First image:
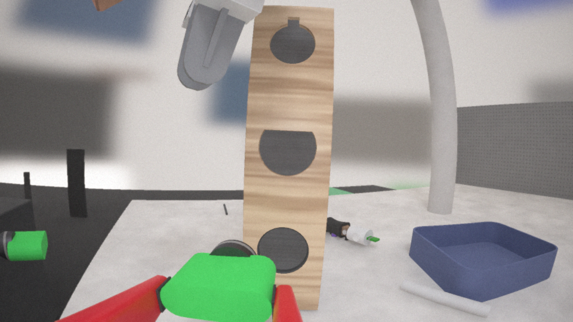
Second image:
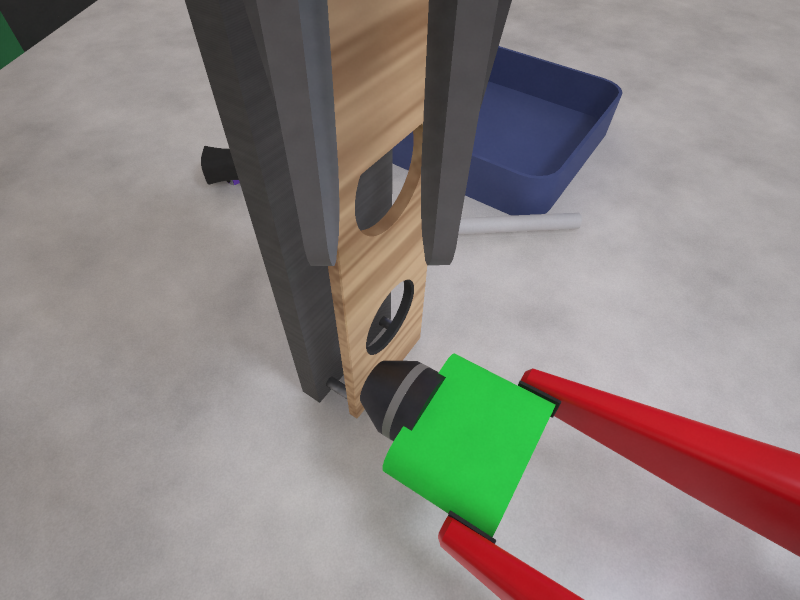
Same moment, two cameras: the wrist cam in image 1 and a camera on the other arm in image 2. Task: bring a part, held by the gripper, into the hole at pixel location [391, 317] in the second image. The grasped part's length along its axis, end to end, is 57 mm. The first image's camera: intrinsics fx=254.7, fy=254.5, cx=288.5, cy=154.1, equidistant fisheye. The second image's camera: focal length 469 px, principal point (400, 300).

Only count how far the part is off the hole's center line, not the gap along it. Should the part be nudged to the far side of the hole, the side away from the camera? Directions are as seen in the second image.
Yes
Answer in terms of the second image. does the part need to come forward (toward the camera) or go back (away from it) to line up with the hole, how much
back, 12.1 mm
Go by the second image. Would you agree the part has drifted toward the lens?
Yes
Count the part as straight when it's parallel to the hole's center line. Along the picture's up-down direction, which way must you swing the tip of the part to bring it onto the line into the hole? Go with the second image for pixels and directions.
Upward
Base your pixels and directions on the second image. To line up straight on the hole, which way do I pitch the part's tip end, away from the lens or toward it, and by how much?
Toward the lens, 2°
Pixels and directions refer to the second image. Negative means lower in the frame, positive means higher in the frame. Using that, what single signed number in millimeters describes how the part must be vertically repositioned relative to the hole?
+23.6 mm
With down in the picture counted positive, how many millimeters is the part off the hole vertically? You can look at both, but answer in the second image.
23.6 mm
